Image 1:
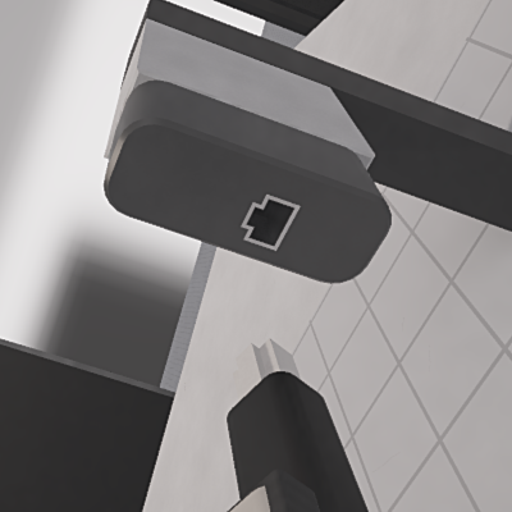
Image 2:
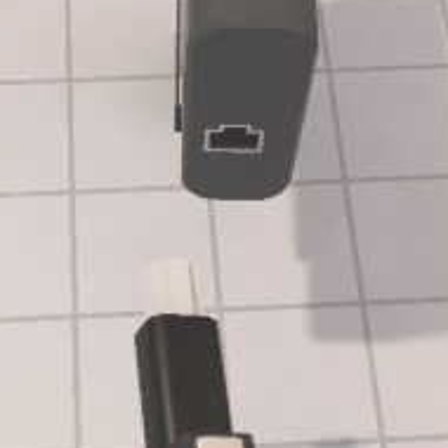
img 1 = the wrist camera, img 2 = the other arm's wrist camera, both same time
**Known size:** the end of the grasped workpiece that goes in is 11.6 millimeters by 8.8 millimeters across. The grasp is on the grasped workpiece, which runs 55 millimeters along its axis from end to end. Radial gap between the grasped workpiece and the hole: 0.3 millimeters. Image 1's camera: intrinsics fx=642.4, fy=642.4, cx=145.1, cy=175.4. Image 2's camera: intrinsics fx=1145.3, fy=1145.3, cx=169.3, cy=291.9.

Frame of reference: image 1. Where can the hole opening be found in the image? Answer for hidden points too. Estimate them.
(271, 223)
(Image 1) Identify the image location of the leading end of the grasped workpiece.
(262, 363)
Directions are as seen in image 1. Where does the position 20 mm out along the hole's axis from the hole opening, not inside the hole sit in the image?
(283, 267)
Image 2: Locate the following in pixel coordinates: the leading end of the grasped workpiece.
(168, 268)
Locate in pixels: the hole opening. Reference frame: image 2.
(233, 140)
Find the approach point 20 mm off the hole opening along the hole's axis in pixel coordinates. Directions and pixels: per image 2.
(234, 211)
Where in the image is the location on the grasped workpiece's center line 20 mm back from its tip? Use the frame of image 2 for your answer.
(177, 347)
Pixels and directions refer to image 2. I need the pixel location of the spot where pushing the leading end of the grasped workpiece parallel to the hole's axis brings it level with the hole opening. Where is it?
(170, 139)
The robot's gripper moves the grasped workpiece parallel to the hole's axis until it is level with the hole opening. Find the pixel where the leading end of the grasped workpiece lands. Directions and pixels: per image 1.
(246, 269)
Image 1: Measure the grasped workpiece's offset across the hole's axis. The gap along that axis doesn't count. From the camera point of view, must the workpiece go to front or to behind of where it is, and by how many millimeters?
To front, 12.7 mm
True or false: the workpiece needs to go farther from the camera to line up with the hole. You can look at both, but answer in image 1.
False
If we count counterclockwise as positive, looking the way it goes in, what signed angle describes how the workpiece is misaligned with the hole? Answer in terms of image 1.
-19.3°
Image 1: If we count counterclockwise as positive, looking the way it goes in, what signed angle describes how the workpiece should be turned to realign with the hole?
19.3°
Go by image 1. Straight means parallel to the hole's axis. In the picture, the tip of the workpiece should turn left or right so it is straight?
right
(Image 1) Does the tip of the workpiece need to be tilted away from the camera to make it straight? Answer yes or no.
no
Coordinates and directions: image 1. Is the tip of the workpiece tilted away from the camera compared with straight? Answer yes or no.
yes
